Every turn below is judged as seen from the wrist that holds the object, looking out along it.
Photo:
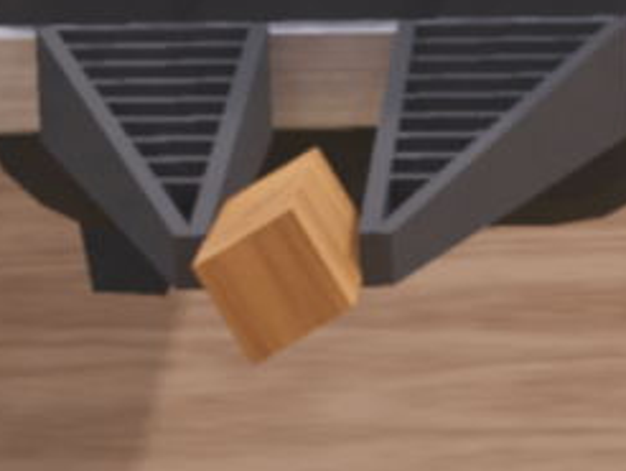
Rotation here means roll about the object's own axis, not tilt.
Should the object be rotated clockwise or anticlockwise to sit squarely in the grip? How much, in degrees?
anticlockwise, 30°
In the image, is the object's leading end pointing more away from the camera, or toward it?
toward
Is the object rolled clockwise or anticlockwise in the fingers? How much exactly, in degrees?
clockwise, 30°
